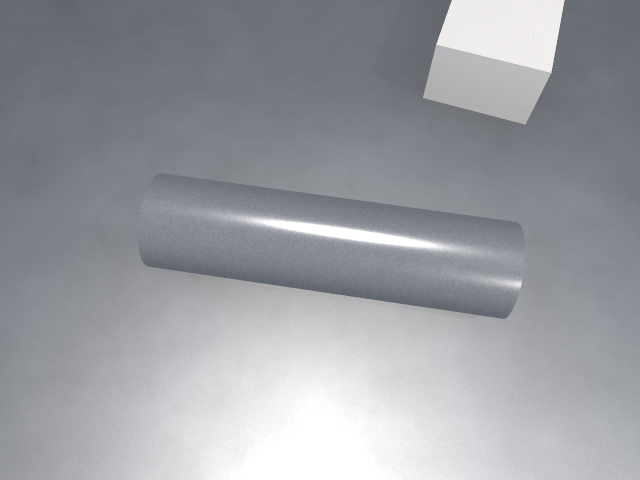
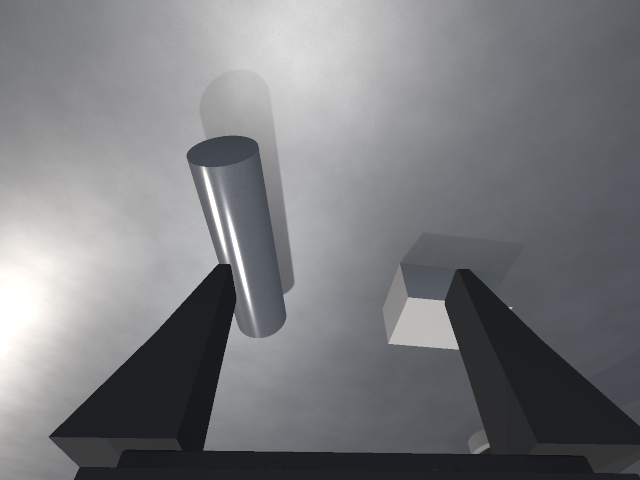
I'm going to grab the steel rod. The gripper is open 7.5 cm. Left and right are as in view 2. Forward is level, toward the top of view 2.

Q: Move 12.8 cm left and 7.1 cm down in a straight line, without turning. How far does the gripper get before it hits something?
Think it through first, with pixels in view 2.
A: Path of the gripper's tip: [342, 283] to [78, 179]
Height above the table: 12.1 cm to 5.0 cm
Nothing is in the way.
Answer: All the way
